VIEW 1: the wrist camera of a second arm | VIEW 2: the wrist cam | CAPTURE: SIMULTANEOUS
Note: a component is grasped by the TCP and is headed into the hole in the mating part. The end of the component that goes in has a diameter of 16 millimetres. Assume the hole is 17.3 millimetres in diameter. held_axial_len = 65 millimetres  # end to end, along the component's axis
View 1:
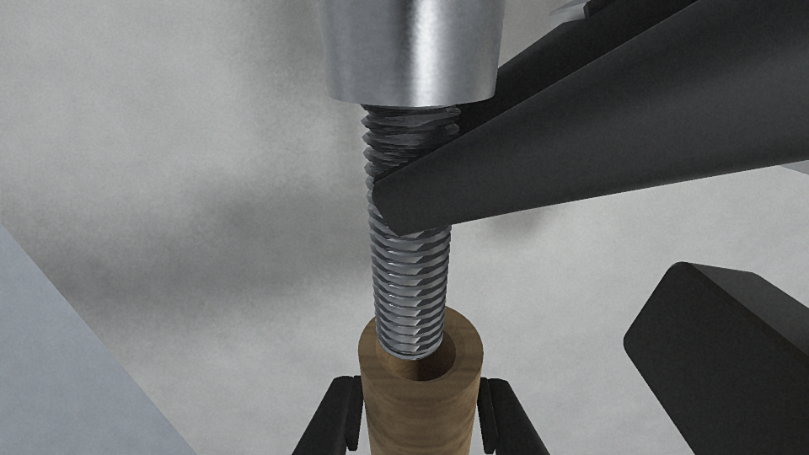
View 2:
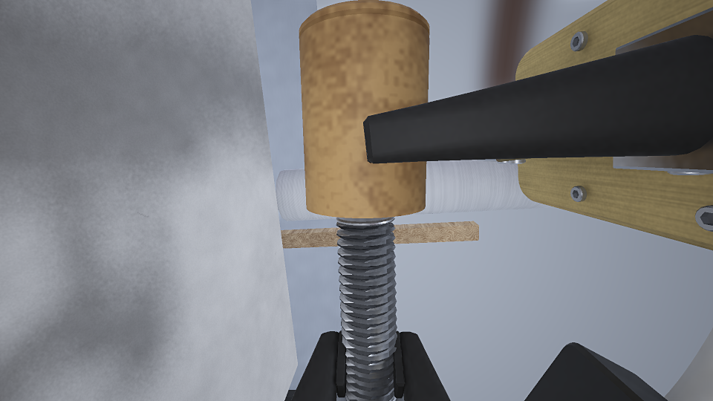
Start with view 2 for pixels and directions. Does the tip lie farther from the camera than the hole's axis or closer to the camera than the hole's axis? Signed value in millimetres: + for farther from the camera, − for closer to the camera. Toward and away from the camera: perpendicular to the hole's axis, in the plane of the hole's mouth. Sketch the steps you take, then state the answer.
View 2: tip at (365, 215), hole at (365, 205)
View 1: tip at (409, 333), hole at (420, 343)
Let g be the gap along the axis, d the offset away from view 2's camera, and s the offset to the right in view 2
s ≈ -0.1 mm
In view 2 it looks 2.7 mm out along the axis: 0.98 g - 0.18 d = 2.7
In view 1 it looks -2.4 mm across the axis (right is positive): -1.0 d + 0.02 s = -2.4
Solving: g = 3.2 mm, d = 2.4 mm
Answer: 2.4
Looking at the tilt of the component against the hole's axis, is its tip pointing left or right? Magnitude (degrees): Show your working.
Tip at (365, 215)
50 mm back along its center line: (370, 384)
If it were straight, that would be at (366, 382)
The difference has a component of 4.0 px right
At about 3.43 px/mm, that's 4.0 / 3.43 = 1.2 mm
Its back end leans asin(1.2 / 50) = 1° that way, so its tip points left
Answer: 1° left
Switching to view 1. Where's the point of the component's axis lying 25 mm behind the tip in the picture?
(410, 244)
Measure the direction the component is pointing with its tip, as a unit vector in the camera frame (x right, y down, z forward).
[0.01, 0.86, 0.50]
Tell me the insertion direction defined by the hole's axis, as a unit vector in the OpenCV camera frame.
[0.02, 0.88, 0.48]
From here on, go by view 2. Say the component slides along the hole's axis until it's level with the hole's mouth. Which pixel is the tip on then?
(364, 203)
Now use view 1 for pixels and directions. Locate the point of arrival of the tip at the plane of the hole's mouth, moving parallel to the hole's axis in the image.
(410, 342)
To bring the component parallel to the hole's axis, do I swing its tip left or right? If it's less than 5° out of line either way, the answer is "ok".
ok
